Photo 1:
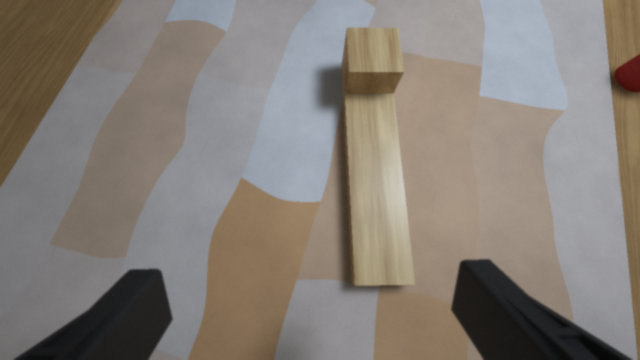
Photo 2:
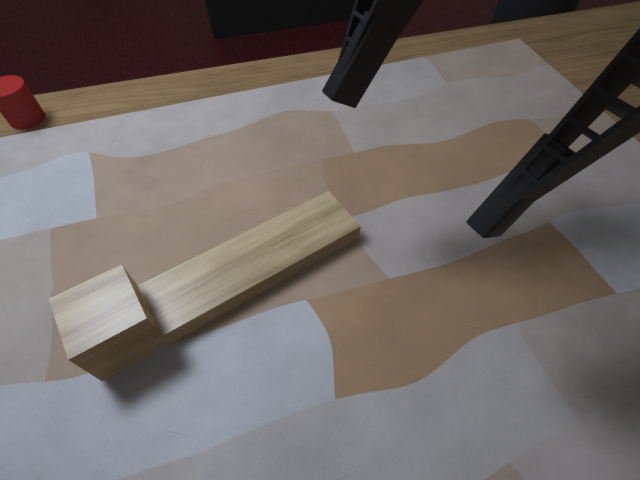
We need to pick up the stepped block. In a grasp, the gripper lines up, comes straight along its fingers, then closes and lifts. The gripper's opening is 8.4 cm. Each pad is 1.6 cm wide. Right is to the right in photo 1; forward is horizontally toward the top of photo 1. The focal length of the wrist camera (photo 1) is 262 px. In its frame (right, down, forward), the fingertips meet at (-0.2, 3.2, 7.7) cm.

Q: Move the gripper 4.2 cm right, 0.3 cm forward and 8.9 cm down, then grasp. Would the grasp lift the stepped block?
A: Yes.

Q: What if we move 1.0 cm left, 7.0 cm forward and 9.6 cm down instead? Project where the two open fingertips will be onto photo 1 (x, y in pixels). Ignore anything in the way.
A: (241, 171) and (358, 169)

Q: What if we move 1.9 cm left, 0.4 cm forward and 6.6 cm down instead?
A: (198, 270) and (355, 265)
